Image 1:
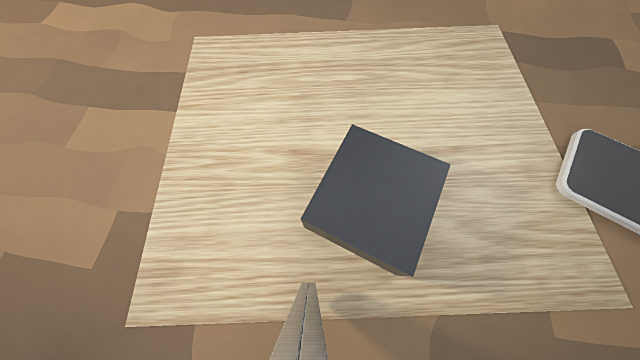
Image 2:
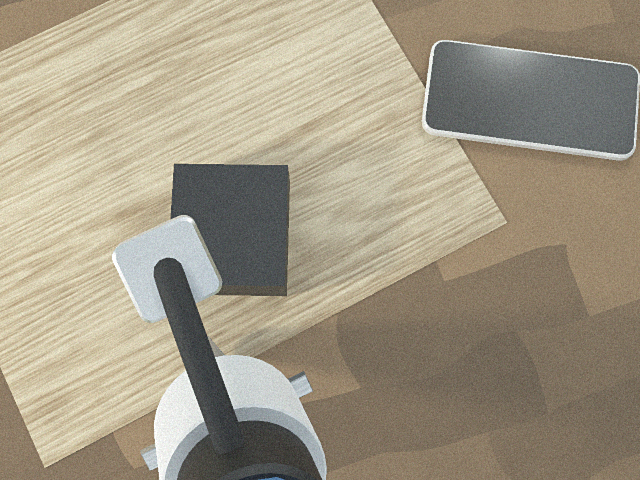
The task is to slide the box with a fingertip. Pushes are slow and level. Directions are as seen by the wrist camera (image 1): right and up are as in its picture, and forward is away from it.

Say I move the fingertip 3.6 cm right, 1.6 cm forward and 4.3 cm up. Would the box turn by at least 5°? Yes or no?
No
